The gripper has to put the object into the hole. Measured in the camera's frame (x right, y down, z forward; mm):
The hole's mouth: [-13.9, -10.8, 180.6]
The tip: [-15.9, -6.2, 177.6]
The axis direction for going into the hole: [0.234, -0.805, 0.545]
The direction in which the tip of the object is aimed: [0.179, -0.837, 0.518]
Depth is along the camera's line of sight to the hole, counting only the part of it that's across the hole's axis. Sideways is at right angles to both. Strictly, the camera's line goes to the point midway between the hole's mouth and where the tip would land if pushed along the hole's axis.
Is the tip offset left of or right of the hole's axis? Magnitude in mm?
1 mm left

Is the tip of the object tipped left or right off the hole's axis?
left

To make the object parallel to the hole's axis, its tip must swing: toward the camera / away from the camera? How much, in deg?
1 degree away
